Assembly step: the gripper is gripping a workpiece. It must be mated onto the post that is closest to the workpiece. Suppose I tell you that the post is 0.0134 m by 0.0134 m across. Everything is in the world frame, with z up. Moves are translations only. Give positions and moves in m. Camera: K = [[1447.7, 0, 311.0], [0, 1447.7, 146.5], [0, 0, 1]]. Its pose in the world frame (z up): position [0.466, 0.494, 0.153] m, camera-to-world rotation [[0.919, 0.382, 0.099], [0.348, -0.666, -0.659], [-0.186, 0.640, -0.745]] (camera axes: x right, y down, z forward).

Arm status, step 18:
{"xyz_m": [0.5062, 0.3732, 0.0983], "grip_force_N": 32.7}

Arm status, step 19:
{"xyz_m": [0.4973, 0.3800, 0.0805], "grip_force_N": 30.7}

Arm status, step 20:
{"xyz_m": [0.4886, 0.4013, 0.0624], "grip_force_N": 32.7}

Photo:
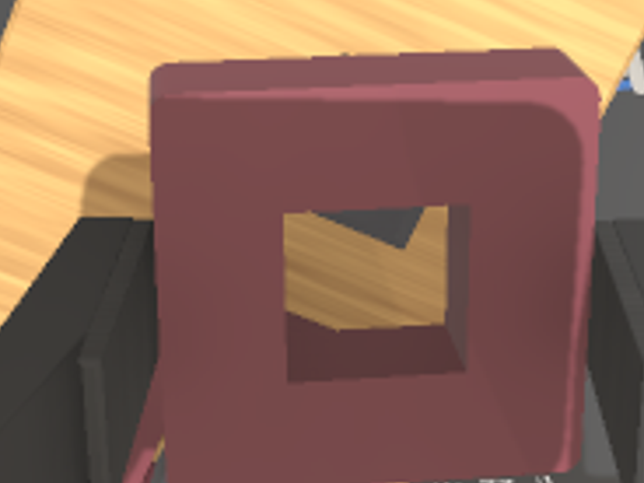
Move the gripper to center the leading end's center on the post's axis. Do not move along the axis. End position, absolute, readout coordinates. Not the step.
[0.4892, 0.4022, 0.0620]
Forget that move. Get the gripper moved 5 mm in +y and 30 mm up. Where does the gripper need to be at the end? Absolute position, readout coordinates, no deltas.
[0.4886, 0.4063, 0.0924]
